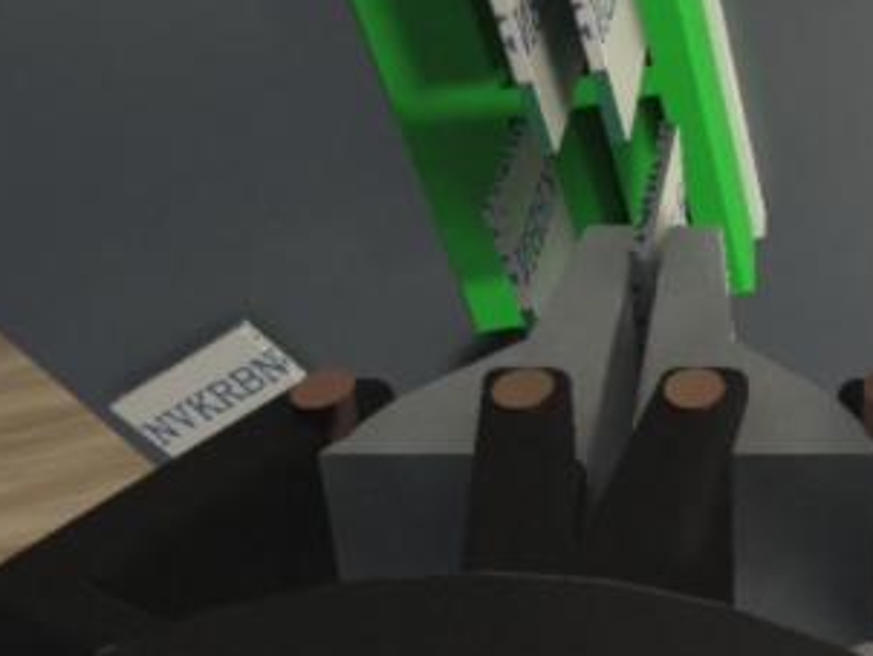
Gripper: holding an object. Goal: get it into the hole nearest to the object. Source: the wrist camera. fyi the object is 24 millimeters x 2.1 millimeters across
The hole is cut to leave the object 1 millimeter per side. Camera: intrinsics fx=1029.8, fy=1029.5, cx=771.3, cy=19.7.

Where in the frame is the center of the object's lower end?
(676, 206)
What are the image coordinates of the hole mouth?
(666, 178)
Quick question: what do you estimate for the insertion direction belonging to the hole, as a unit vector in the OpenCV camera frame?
[-0.02, -0.43, 0.90]
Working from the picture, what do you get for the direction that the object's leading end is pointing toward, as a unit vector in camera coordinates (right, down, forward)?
[0.00, -0.32, 0.95]
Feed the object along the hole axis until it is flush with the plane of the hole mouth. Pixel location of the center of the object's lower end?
(679, 174)
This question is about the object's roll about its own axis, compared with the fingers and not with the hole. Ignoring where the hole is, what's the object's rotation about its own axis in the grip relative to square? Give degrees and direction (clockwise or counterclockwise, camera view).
2° counterclockwise
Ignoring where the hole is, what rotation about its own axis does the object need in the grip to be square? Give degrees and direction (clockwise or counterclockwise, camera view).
2° clockwise
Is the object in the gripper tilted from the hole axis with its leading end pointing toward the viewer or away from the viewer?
away
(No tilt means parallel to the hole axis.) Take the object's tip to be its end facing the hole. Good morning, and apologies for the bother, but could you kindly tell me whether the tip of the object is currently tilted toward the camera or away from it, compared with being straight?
Away
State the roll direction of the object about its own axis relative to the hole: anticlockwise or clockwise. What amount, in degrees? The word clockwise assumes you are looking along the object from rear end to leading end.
clockwise, 7°
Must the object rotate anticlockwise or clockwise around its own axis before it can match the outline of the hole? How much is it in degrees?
anticlockwise, 7°
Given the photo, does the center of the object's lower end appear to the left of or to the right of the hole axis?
right
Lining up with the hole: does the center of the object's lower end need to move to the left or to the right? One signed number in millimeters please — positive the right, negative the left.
-1.8
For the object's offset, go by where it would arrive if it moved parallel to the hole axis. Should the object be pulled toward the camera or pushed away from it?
pushed
